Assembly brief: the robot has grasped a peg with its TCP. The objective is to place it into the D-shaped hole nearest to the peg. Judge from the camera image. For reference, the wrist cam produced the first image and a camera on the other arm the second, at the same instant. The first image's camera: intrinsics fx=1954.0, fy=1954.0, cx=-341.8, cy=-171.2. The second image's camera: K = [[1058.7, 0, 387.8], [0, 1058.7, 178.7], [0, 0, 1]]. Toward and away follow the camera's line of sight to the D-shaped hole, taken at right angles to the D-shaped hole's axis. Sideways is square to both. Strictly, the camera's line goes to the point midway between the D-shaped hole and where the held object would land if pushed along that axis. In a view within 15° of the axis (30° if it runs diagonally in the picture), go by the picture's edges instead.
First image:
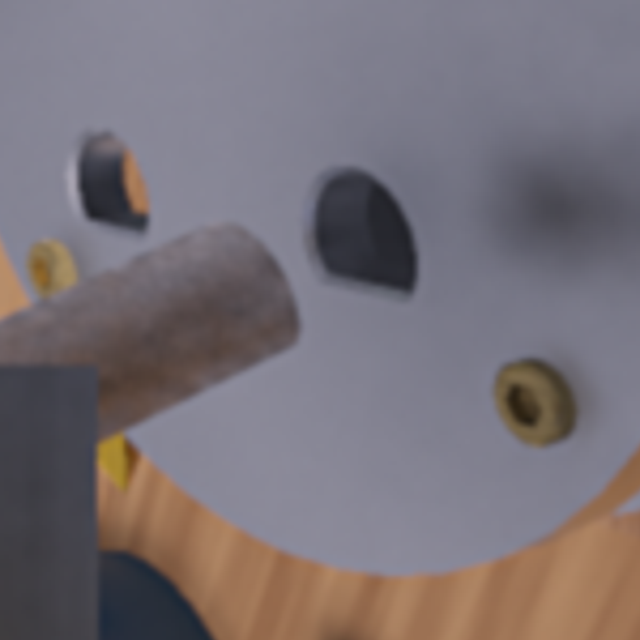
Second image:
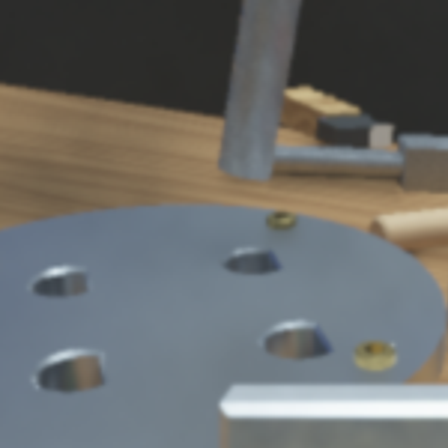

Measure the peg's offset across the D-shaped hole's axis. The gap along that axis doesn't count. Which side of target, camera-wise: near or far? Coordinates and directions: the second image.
Far.
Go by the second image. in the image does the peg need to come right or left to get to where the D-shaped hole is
right
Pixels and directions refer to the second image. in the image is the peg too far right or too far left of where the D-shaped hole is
too far left
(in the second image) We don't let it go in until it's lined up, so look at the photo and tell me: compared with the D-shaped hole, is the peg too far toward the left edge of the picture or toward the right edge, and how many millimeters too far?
Toward the left edge, 1.0 mm
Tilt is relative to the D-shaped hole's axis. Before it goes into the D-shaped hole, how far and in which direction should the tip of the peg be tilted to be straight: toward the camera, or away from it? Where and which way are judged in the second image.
2° away from the camera
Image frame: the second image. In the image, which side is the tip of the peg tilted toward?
Left
